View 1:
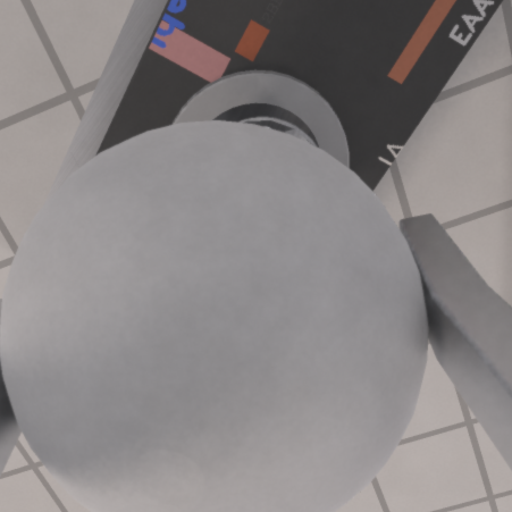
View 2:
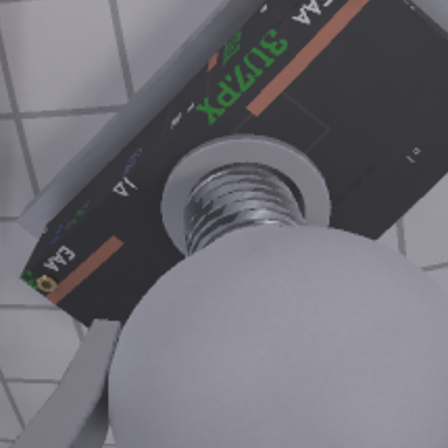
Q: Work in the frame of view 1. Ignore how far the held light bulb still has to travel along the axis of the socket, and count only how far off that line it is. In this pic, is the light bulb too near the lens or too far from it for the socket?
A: Too far
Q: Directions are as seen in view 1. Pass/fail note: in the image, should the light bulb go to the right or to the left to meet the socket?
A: To the left
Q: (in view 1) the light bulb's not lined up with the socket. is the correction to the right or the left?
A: to the left
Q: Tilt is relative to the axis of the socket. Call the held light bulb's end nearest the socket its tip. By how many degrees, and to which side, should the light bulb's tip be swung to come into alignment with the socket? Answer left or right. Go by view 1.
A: 9 degrees, left
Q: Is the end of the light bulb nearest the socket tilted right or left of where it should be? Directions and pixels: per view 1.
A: right
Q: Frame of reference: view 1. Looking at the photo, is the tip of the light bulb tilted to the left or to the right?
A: To the right.
